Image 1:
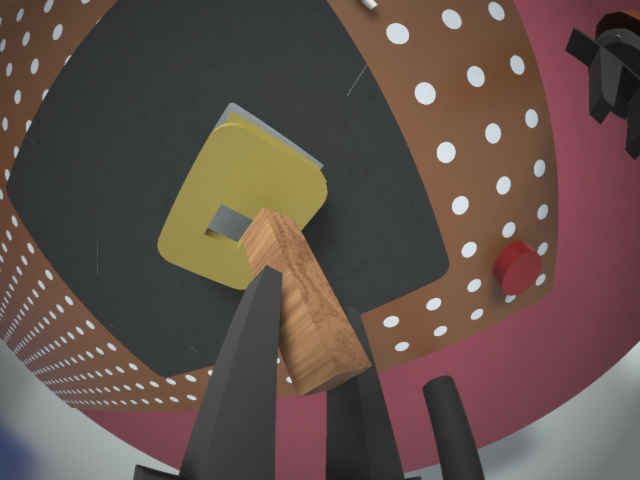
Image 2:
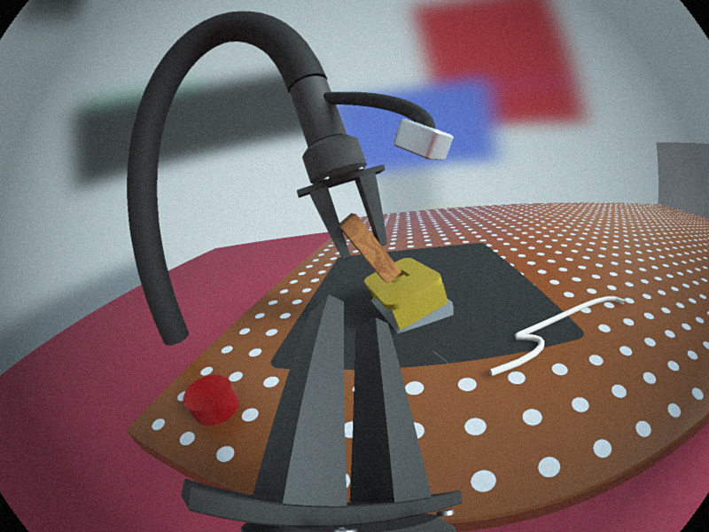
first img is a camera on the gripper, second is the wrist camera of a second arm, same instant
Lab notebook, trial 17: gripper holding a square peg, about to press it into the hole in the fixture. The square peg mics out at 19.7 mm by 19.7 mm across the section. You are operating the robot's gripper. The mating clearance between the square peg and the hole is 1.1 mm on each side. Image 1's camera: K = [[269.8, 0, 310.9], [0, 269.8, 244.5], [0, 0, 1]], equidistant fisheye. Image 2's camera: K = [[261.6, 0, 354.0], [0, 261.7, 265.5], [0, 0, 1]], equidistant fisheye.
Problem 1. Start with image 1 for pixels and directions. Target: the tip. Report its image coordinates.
(268, 227)
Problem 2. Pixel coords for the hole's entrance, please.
(229, 227)
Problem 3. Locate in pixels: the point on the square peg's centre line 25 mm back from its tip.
(284, 266)
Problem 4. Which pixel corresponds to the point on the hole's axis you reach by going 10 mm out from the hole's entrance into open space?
(228, 238)
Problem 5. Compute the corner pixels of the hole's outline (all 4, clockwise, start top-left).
(221, 204), (256, 221), (237, 249), (204, 234)
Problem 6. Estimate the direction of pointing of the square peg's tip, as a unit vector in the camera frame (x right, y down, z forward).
[-0.38, -0.70, 0.61]
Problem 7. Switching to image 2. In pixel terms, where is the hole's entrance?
(398, 276)
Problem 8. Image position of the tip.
(391, 275)
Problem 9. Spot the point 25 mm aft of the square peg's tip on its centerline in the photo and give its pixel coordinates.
(377, 258)
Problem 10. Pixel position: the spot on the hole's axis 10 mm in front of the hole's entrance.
(395, 269)
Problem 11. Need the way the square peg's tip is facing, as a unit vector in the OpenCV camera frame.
[0.61, 0.71, 0.35]
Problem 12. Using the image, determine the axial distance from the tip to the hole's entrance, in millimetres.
14.7
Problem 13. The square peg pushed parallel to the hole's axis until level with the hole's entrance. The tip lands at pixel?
(395, 286)
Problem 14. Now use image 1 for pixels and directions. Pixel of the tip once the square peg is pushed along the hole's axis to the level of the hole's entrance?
(266, 212)
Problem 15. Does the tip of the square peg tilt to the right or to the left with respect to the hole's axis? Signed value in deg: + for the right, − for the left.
-13
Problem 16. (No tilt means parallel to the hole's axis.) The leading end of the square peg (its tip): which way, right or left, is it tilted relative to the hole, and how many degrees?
Left, 13°
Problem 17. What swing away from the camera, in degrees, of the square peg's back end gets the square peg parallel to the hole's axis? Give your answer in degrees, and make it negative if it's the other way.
-9
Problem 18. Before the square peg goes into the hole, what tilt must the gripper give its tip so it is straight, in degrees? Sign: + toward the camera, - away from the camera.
-9°
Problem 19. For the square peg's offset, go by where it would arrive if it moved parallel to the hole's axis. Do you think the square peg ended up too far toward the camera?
Yes
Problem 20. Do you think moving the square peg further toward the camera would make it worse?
Yes
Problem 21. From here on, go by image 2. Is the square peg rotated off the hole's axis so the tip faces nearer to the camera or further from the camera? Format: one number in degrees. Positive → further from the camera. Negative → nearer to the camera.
3
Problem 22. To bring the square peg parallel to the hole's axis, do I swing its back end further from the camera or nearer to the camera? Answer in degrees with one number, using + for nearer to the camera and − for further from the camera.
-3
